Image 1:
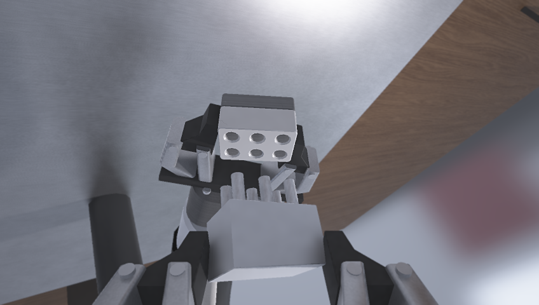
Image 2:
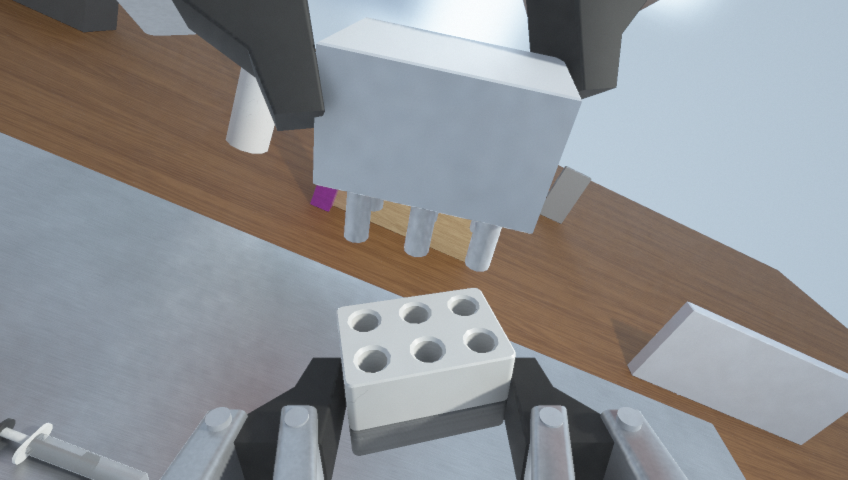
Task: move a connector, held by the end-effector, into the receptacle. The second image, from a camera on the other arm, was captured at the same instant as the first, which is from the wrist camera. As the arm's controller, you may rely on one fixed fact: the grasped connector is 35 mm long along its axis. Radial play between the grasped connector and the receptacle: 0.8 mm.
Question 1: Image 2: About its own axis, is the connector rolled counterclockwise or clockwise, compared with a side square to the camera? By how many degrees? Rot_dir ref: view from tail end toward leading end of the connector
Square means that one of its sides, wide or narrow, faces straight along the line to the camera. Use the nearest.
clockwise, 3.4°
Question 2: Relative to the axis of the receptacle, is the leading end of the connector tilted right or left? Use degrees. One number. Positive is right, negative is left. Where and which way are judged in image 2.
-8.4
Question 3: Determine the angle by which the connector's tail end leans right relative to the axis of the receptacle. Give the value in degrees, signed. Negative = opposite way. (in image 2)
8.4
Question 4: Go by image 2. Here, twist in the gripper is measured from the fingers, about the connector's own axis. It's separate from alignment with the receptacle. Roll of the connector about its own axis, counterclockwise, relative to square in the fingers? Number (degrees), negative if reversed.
-27.9
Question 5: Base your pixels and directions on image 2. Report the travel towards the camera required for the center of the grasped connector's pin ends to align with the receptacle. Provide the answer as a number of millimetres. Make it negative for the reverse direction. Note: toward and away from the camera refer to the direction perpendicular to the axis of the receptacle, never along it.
3.6
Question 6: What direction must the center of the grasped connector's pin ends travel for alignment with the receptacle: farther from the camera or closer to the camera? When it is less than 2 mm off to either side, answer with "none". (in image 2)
closer
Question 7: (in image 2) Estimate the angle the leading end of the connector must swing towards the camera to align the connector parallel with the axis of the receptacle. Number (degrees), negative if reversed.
3.4
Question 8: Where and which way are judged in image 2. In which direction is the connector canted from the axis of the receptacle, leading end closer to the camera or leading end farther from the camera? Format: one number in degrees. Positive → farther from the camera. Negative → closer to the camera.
3.4
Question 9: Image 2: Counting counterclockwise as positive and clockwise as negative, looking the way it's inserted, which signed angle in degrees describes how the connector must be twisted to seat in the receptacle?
23.0°
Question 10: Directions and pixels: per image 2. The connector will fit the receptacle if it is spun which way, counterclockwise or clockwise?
counterclockwise
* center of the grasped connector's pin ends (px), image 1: (257, 184)
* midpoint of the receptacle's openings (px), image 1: (256, 146)
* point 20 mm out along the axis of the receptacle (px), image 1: (256, 181)
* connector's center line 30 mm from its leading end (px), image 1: (266, 257)
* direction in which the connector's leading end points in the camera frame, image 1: [-0.13, -0.85, 0.51]
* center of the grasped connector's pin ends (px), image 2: (421, 232)
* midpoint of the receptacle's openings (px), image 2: (421, 329)
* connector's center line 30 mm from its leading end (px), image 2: (450, 85)
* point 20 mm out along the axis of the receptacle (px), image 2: (422, 256)
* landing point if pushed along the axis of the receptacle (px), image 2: (419, 318)
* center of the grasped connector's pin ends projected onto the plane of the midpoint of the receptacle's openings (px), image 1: (258, 141)
